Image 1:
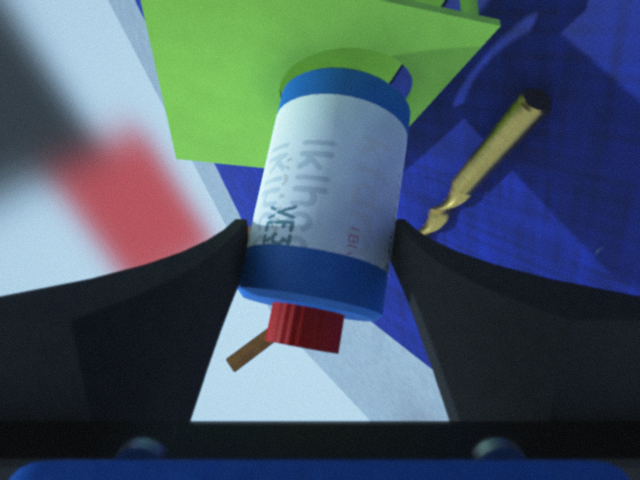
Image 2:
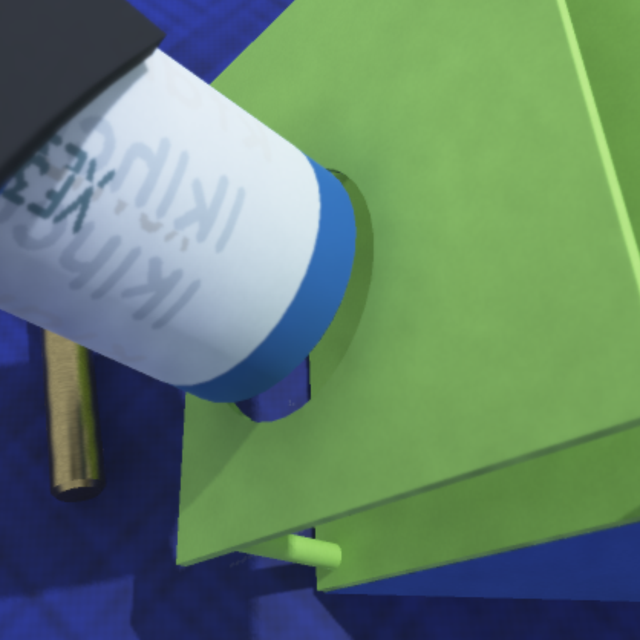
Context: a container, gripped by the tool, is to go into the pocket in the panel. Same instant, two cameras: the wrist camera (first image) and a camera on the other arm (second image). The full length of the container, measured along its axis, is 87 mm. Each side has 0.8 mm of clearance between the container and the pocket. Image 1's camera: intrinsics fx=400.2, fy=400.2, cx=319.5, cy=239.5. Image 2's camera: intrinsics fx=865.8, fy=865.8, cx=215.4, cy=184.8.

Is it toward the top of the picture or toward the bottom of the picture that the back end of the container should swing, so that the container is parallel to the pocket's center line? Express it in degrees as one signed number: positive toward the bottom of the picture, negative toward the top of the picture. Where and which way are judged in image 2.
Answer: 8
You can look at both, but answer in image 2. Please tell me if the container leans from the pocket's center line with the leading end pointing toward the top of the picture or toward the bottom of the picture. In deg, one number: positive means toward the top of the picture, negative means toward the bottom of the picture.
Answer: -8
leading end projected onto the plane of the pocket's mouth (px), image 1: (345, 94)
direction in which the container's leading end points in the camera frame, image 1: [0.18, -0.96, 0.24]
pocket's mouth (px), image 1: (345, 94)
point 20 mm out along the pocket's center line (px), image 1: (346, 143)
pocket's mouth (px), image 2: (284, 290)
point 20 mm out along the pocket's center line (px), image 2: (194, 257)
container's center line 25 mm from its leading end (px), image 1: (334, 168)
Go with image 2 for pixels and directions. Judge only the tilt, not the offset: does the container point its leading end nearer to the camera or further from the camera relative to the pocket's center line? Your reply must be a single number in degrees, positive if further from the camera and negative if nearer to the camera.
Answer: 7
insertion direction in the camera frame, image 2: [0.83, 0.35, 0.44]
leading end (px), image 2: (261, 281)
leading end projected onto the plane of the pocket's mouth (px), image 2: (283, 289)
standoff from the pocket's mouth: 5.2 mm
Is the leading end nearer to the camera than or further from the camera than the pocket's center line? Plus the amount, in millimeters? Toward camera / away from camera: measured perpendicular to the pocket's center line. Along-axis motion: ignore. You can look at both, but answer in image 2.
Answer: further, 0.1 mm
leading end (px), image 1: (345, 106)
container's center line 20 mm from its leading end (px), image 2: (181, 235)
